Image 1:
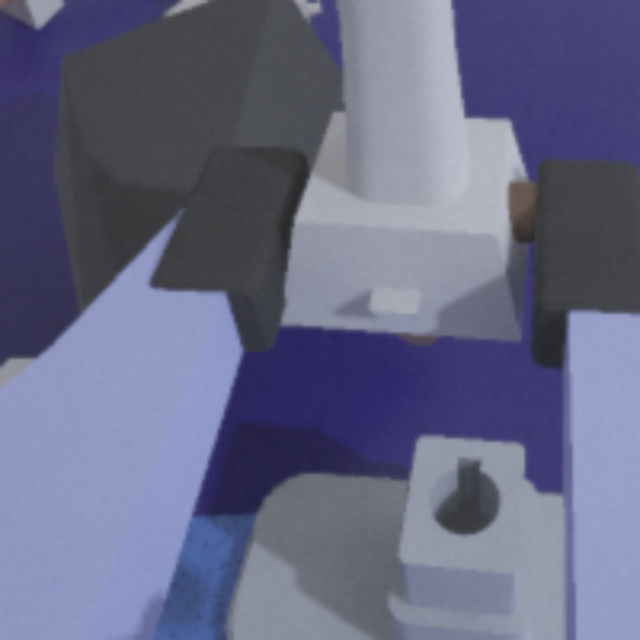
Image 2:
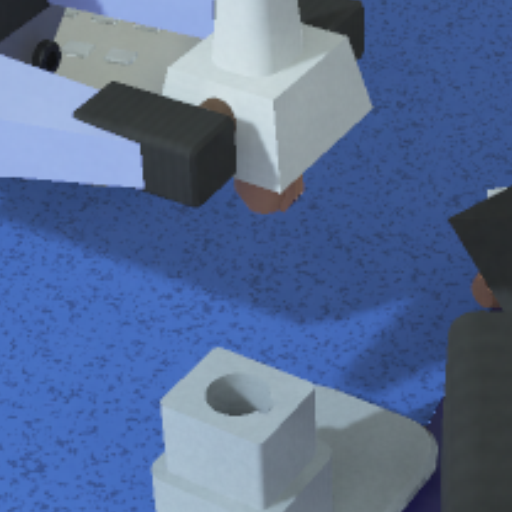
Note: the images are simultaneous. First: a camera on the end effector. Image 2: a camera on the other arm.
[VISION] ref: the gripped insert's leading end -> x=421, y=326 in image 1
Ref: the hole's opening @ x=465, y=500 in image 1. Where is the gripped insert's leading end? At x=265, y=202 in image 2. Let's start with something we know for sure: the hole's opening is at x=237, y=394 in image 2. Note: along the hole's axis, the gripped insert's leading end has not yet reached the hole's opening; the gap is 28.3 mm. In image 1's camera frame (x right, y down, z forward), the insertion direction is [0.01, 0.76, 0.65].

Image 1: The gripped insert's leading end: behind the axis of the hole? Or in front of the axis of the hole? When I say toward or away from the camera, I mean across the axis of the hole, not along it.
behind
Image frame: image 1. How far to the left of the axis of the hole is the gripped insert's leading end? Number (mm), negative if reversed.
4
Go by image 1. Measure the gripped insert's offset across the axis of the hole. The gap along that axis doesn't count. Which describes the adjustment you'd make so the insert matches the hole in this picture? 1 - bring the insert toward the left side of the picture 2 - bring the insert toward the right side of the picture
2
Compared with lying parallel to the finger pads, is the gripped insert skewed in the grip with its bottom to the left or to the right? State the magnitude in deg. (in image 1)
0 deg
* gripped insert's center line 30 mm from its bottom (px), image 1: x=401, y=74
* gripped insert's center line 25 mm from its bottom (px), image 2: x=257, y=18
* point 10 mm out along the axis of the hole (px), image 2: x=233, y=333
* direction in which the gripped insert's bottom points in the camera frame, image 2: [0.04, 0.78, 0.62]
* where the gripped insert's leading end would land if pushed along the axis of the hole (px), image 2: x=274, y=383
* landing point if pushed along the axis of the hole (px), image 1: x=432, y=474
